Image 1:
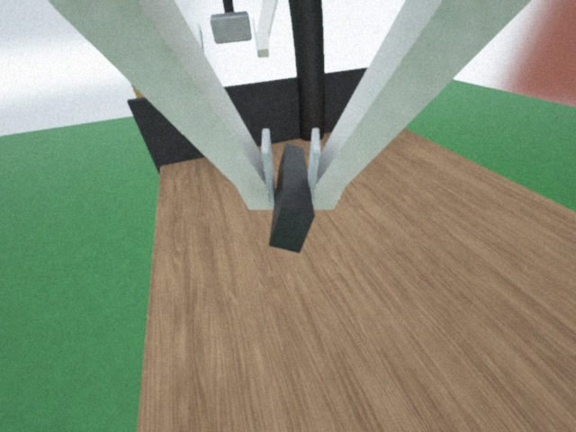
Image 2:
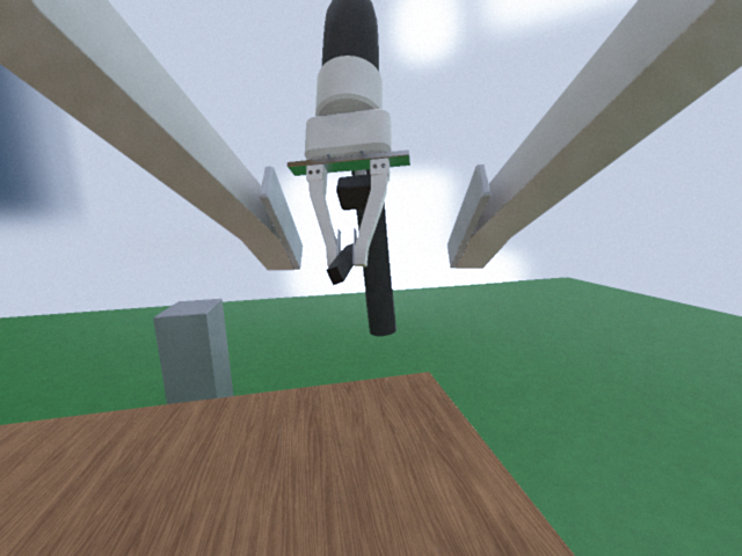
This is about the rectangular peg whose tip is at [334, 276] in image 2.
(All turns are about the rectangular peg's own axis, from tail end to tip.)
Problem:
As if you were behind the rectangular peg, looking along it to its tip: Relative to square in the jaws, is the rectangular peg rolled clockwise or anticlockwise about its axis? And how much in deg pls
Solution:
Clockwise, 17 degrees

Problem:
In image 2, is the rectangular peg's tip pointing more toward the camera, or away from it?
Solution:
Toward

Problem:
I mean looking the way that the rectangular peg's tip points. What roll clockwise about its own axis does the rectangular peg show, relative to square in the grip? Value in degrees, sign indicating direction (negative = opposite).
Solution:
17

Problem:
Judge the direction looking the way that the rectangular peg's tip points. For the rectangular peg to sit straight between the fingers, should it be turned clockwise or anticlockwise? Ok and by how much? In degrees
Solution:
Anticlockwise, 17 degrees
